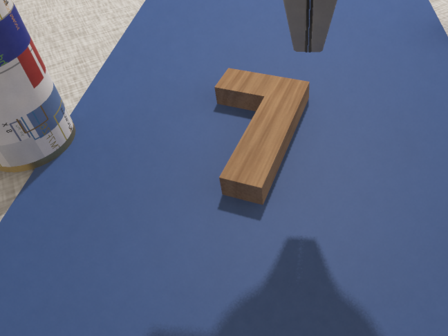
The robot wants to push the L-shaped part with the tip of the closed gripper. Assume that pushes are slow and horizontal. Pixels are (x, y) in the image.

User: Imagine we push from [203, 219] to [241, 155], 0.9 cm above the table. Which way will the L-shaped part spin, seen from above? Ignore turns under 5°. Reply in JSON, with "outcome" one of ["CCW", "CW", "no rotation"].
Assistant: {"outcome": "no rotation"}
